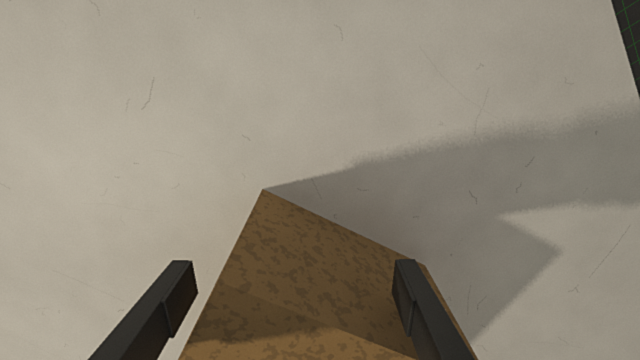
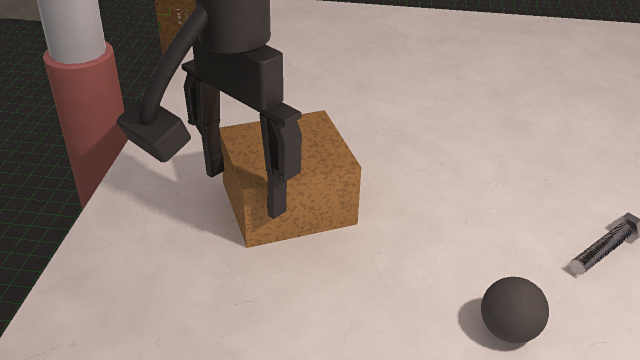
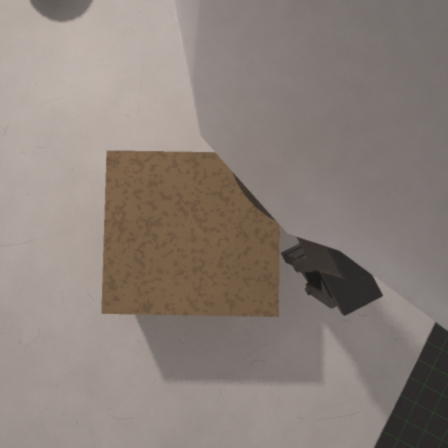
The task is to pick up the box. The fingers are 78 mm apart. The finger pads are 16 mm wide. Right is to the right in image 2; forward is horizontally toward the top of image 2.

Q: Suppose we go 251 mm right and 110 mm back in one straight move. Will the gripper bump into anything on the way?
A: Yes.
